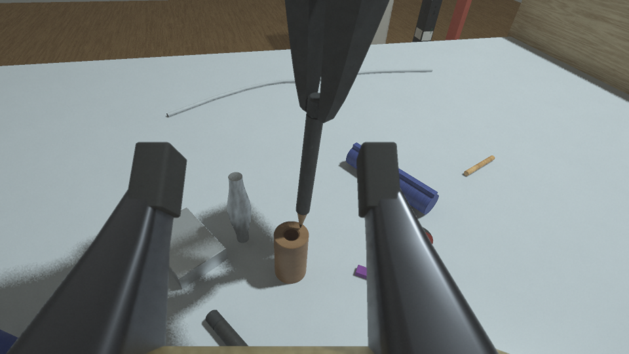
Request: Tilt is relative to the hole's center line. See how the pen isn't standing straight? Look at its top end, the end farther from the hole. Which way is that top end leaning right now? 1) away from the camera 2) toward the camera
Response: 2
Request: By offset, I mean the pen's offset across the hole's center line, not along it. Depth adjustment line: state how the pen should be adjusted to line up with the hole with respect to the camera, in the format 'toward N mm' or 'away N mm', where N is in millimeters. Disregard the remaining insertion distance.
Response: toward 5.5 mm
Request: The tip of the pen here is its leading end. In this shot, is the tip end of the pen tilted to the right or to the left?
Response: It's tilted to the left.
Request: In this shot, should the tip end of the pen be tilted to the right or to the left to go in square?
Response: It should be tilted to the right.
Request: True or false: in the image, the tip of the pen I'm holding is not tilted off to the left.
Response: False
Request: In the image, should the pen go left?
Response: Yes
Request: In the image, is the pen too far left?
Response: No
